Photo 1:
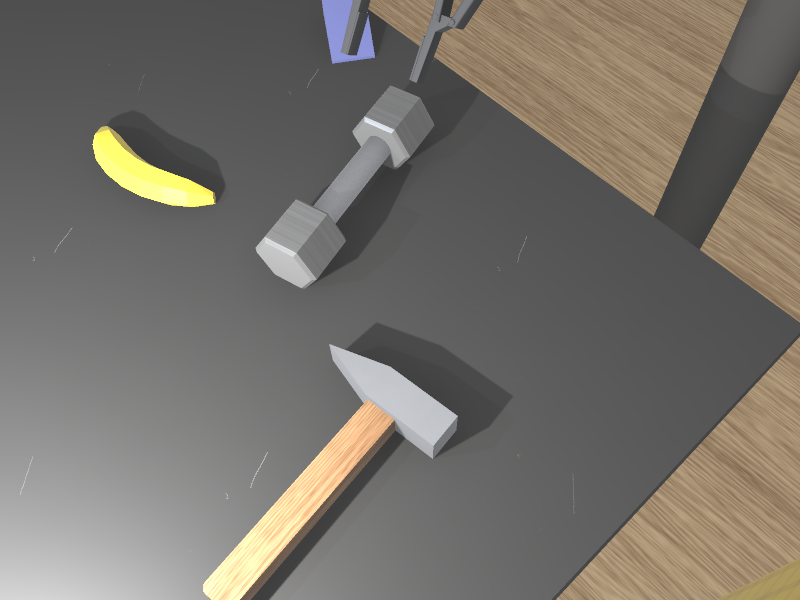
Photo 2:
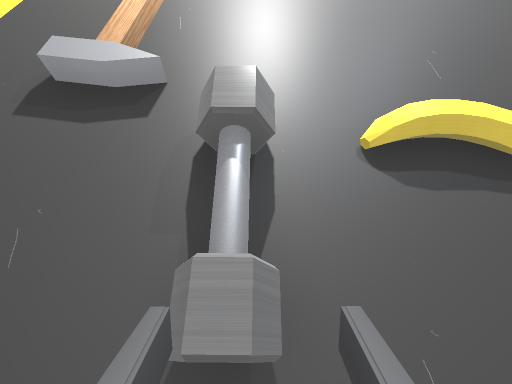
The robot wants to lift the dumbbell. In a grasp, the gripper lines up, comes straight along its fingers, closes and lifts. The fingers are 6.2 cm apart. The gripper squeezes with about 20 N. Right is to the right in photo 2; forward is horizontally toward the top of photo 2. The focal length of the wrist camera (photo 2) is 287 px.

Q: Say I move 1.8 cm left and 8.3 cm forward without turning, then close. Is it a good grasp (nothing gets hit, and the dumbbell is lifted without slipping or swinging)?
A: No

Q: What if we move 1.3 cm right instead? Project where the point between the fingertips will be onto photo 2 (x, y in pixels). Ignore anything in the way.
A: (290, 328)

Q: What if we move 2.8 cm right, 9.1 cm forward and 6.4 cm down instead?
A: (294, 194)
